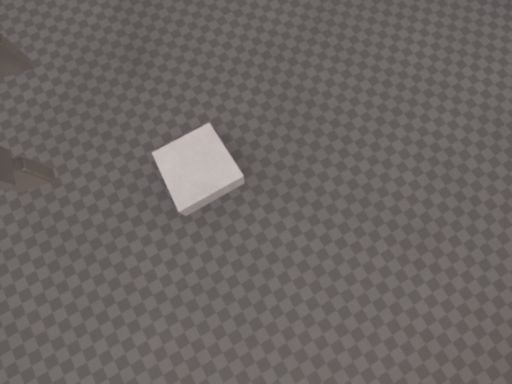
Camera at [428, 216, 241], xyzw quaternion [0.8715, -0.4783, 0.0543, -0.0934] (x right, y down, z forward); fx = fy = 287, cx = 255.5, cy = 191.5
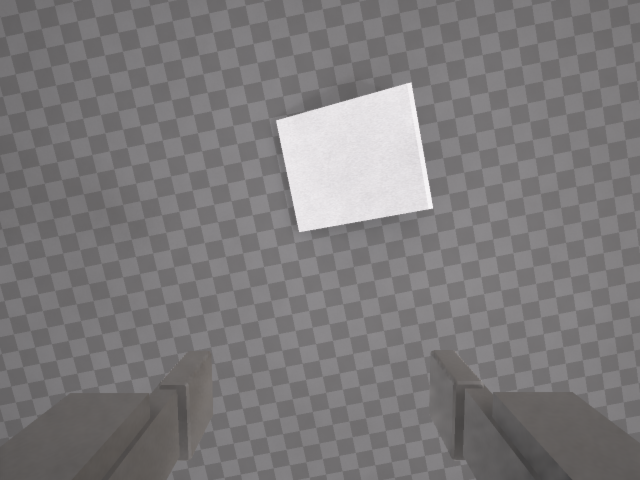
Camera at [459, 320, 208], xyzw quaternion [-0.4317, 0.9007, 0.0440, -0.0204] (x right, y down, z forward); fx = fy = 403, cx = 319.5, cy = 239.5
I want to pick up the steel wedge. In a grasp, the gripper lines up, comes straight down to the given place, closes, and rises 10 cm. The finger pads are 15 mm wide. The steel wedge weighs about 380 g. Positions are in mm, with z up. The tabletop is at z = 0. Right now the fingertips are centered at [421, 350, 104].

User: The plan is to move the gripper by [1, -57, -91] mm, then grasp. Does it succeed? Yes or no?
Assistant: No

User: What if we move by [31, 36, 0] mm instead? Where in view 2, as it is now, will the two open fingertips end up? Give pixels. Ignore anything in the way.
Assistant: [32, 377] and [249, 376]

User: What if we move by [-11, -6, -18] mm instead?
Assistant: [265, 371] and [451, 370]

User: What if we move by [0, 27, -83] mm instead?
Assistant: [215, 339] and [336, 339]

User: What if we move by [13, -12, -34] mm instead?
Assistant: [240, 289] and [407, 289]

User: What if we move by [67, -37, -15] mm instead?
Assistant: [174, 106] and [377, 105]

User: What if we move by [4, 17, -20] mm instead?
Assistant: [180, 377] and [362, 377]
